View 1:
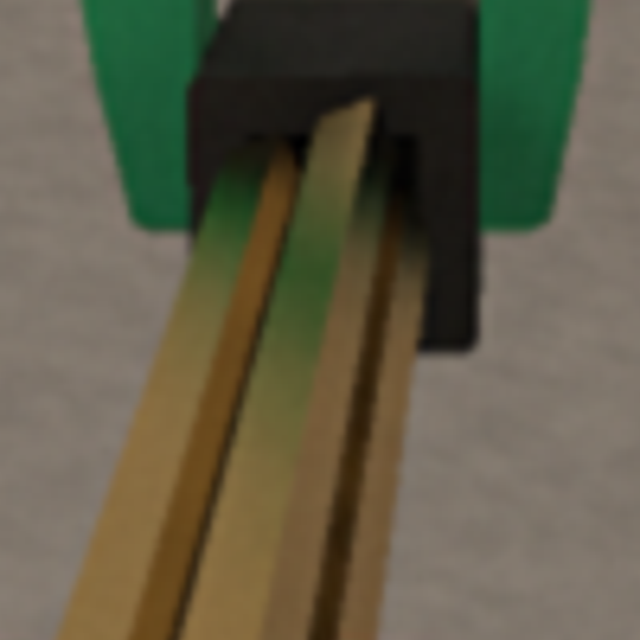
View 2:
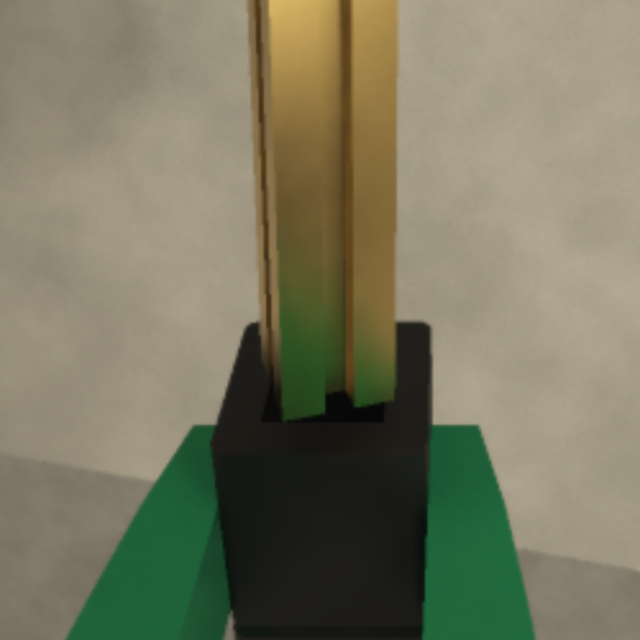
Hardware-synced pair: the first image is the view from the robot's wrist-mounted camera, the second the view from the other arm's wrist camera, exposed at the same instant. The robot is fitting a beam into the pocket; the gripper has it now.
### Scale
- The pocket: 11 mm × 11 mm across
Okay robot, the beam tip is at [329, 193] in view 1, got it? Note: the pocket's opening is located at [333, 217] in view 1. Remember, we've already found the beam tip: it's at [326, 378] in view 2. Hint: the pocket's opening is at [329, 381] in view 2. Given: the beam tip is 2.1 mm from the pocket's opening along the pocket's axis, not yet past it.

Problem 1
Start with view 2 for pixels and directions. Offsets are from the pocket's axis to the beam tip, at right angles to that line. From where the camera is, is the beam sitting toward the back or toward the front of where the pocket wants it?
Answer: front
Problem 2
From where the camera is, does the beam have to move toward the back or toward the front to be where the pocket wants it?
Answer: back
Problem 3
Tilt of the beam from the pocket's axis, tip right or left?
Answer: Left
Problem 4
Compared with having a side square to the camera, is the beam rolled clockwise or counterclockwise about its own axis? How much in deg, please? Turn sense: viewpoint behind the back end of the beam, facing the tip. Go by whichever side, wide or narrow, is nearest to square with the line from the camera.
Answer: 13° counterclockwise
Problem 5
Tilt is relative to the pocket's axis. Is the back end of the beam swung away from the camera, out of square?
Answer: Yes
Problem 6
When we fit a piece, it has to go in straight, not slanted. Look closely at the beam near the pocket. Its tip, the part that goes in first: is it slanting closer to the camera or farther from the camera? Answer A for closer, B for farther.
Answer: A
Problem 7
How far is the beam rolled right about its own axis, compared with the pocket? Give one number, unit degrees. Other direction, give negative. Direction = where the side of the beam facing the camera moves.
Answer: 20
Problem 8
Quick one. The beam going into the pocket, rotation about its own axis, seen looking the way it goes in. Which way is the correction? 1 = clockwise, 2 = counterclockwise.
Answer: 1
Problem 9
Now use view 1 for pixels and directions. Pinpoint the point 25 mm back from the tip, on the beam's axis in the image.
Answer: [290, 360]
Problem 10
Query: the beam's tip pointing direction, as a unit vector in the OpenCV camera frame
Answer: [0.02, -0.27, 0.96]
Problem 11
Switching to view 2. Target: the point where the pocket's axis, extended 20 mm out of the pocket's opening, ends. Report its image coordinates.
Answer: [317, 196]
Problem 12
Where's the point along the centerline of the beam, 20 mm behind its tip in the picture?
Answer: [322, 177]
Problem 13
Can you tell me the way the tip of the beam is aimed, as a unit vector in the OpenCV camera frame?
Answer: [-0.03, 0.94, 0.33]
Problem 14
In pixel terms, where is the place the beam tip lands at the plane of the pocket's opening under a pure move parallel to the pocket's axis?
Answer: [327, 397]
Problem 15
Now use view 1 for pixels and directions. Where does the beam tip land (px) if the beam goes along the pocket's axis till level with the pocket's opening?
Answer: [331, 184]
